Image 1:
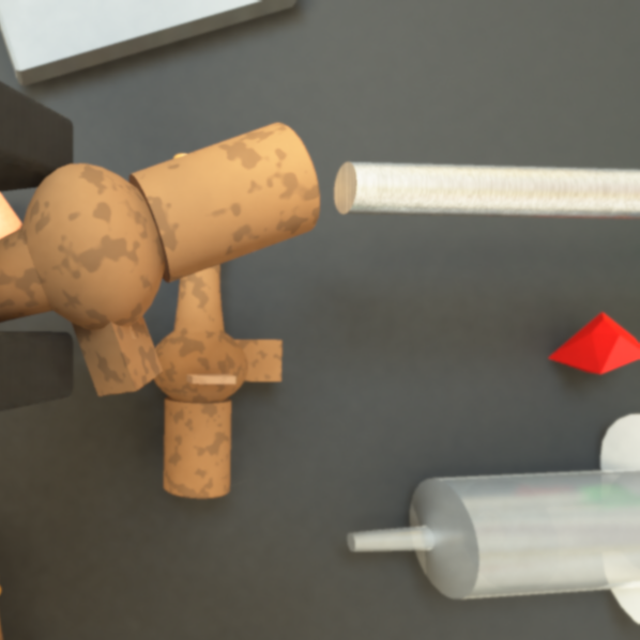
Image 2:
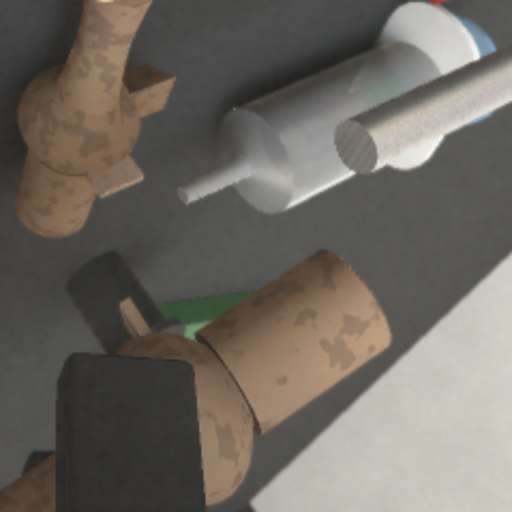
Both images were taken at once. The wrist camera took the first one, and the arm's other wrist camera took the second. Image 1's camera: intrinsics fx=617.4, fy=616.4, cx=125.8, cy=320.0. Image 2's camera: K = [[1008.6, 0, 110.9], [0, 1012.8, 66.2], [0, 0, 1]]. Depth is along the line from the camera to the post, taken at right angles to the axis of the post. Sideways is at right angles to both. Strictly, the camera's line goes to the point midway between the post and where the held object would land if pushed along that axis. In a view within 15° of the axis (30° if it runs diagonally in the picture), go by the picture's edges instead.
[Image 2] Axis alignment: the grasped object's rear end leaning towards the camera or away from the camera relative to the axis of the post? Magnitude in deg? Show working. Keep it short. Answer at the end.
If it were straight, the grasped object would be seen about 53° from end-on
It's seen about 73° from end-on
Its rear end leans 73 - 53 = 20° away from the camera, so its leading end points towards the camera
So: 20 degrees away
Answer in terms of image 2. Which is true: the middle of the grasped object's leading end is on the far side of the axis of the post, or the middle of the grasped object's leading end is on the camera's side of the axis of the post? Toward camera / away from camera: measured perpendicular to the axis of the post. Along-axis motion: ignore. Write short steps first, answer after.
Image 2: leading end at (354, 296), post at (355, 147)
Image 1: leading end at (292, 177), post at (345, 188)
Let g be the gap along the axis, d the offset away from image 2's camera, and s the offset downward in image 2
s ≈ 15.9 mm
In image 2 it looks 8.2 mm out along the axis: 0.75 g + 0.65 d - 0.05 s = 8.2
In image 1 it looks -1.1 mm across the axis (down is positive): 1.0 d + 0.08 s = -1.1
Solving: g = 14.0 mm, d = -2.4 mm
So: camera's side
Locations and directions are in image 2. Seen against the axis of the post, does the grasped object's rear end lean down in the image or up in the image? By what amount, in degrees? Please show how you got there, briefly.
Leading end at (354, 296)
30 mm back along its center line: (142, 440)
If it were straight, that would be at (155, 414)
The difference has a component of 24.1 px down in the image
At about 9.73 px/mm, that's 24.1 / 9.73 = 2.5 mm
Its rear end leans asin(2.5 / 30) = 5° that way, so its leading end points up in the image
So: 5 degrees down
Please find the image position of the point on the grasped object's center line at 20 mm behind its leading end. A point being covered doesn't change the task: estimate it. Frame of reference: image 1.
(136, 233)
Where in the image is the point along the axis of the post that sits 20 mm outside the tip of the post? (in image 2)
(242, 202)
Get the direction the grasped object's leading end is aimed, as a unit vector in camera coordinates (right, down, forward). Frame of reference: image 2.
[0.85, -0.49, 0.21]
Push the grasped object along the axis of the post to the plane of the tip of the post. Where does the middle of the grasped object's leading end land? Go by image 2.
(431, 251)
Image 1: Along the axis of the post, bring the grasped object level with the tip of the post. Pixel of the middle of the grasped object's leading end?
(404, 180)
